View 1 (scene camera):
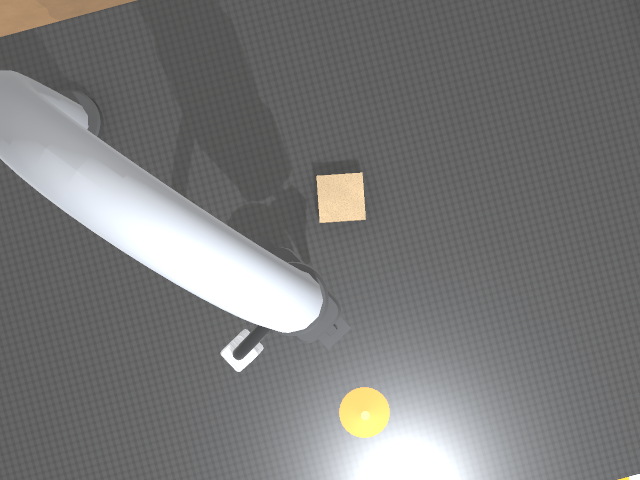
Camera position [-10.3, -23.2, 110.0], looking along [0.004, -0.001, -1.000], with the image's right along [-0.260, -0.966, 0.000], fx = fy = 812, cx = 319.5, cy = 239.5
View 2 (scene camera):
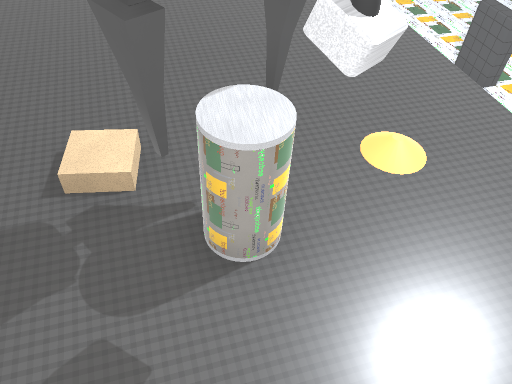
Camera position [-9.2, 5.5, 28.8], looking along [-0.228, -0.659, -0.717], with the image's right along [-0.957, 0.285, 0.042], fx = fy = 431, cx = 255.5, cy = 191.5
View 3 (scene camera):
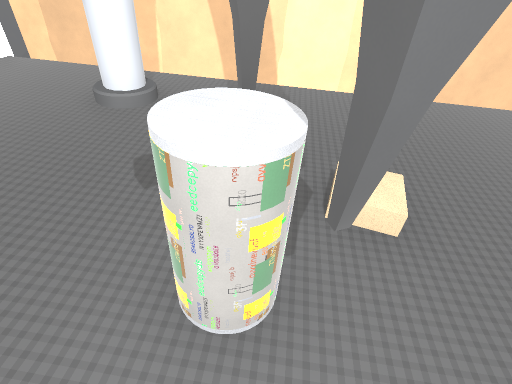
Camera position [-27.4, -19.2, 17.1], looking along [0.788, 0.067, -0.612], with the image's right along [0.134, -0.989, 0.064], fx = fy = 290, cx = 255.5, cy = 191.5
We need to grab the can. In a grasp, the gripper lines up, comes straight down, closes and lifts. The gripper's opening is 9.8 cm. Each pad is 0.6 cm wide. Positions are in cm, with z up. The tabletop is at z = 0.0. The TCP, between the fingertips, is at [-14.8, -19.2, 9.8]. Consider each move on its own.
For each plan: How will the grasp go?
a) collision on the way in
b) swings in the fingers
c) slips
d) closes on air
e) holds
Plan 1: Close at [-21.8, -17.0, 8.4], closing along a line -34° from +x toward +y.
a
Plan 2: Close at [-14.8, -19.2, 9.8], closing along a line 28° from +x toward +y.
c
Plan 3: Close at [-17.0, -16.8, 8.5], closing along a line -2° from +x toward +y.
e
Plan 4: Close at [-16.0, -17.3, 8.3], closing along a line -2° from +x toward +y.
e
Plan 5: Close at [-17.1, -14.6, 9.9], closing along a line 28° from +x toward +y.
c
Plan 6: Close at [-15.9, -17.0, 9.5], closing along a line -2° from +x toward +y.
e
